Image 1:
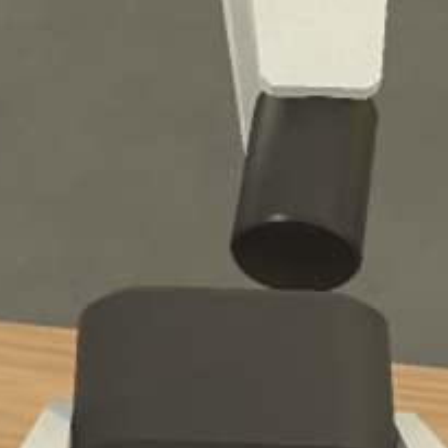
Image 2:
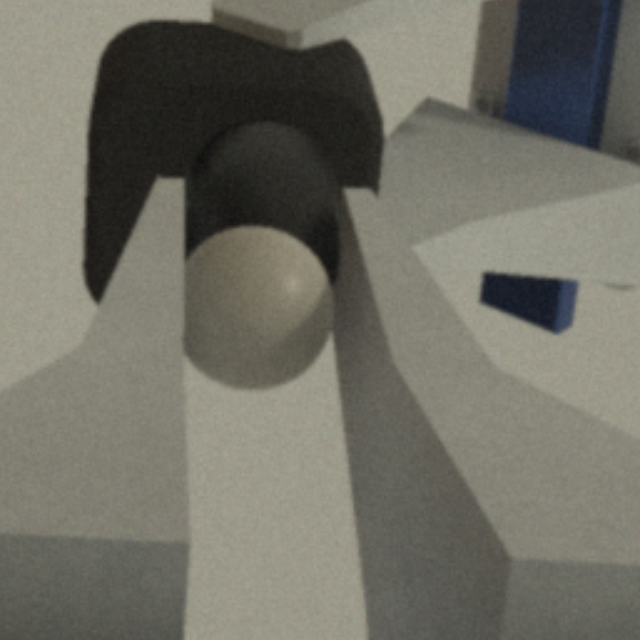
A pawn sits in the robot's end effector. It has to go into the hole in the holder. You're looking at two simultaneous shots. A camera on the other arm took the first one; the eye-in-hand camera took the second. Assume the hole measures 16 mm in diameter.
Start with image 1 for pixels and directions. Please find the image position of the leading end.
[294, 258]
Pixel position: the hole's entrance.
[259, 344]
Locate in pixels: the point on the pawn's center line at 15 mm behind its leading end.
[309, 160]
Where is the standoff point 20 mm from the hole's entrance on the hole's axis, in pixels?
[257, 195]
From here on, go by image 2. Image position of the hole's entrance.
[258, 184]
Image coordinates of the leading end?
[265, 190]
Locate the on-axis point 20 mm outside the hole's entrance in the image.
[265, 262]
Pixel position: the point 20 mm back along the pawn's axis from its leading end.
[259, 245]
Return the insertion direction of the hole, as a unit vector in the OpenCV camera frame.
[0.00, -0.34, 0.94]
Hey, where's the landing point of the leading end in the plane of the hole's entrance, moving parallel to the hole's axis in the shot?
[261, 149]
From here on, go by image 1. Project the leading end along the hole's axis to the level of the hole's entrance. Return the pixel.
[297, 345]
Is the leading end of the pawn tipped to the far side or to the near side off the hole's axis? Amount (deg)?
near side, 5°
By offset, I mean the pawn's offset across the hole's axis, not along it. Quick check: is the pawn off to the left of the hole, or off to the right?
It's off to the right.
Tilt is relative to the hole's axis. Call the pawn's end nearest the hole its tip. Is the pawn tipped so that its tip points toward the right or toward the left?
Its tip points toward the left.
